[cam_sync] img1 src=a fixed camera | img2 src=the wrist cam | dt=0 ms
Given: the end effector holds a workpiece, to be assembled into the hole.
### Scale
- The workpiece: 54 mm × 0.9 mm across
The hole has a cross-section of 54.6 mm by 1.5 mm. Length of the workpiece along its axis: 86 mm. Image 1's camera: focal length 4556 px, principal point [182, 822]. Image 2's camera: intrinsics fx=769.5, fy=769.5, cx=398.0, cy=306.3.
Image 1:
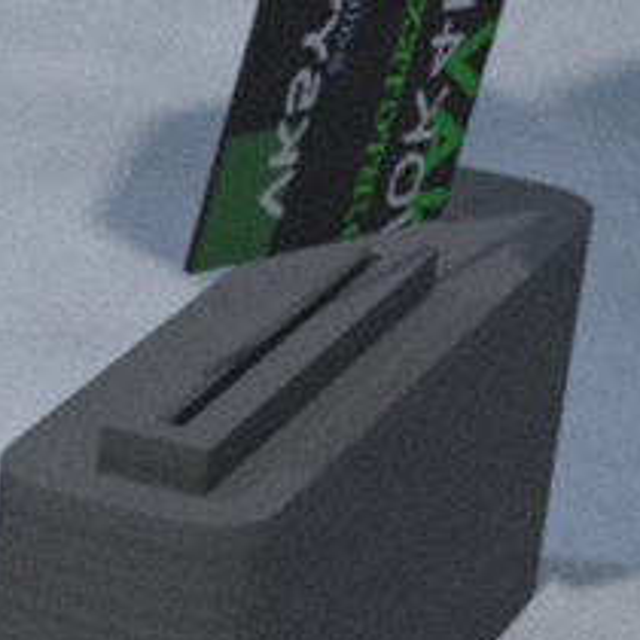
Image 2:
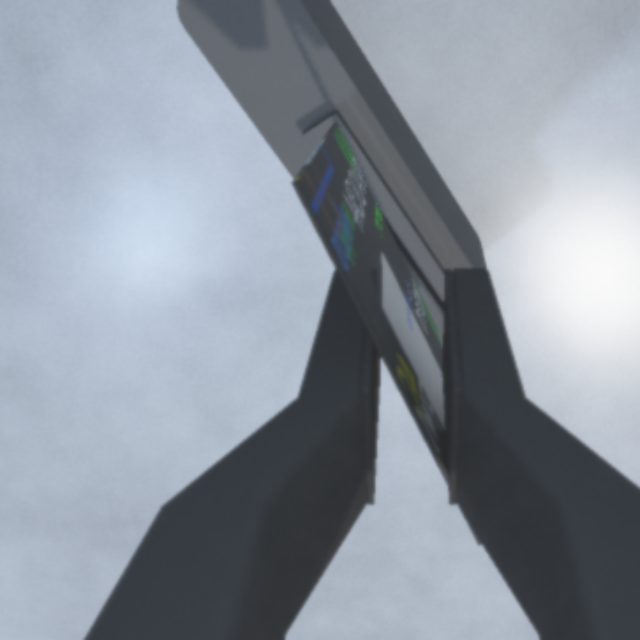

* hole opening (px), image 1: [280, 329]
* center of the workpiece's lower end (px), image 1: [318, 244]
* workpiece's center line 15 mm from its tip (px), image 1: [365, 83]
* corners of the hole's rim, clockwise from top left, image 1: [166, 417], [367, 248], [382, 251], [183, 421]
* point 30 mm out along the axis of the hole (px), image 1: [321, 3]
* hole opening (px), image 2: [392, 235]
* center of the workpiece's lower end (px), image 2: [387, 230]
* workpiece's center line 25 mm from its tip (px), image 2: [389, 257]
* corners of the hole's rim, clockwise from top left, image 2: [327, 145], [333, 142], [451, 314], [446, 317]
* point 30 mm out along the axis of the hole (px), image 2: [392, 291]
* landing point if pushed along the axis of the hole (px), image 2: [388, 219]
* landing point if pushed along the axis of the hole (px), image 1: [308, 320]

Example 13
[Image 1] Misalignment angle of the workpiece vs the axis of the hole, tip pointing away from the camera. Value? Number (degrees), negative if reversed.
-6

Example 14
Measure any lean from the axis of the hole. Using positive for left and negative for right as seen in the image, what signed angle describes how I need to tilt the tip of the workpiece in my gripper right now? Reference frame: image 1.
-9°

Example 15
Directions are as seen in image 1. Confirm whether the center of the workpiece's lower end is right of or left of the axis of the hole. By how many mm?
2.4 mm right

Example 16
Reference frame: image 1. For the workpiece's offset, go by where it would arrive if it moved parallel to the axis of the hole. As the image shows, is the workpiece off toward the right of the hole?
Yes

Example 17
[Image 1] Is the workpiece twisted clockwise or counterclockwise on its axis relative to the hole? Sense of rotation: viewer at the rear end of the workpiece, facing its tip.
clockwise

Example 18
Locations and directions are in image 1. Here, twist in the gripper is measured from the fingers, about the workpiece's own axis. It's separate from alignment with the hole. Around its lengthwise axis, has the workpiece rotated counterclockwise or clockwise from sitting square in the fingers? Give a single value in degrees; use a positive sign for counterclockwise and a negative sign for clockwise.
25

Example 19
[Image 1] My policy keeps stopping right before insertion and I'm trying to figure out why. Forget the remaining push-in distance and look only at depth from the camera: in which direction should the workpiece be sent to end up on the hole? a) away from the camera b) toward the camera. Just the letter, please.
b

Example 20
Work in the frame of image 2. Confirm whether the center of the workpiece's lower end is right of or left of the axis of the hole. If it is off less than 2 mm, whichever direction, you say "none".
none

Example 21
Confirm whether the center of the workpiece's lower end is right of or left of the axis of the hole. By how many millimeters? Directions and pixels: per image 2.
1.2 mm left

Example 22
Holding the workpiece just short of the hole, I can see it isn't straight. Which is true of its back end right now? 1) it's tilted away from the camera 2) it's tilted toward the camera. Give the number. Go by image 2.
2

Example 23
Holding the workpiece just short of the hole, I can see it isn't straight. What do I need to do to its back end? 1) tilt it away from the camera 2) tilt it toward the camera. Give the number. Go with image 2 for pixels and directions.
1
